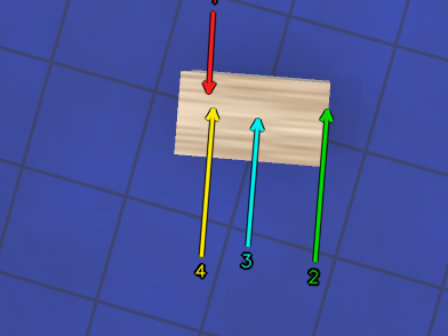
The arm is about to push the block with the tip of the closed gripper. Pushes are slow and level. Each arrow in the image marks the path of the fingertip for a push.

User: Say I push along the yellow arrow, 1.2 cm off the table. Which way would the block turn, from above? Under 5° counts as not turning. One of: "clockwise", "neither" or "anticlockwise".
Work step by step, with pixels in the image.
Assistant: The push goes from (201, 255) to (213, 109).
In the image, it goes mostly up.
The center of mass is at (256, 115).
The push's line passes left of the center of mass.
Pushing up, left of the center of mass, turns it clockwise.
Answer: clockwise
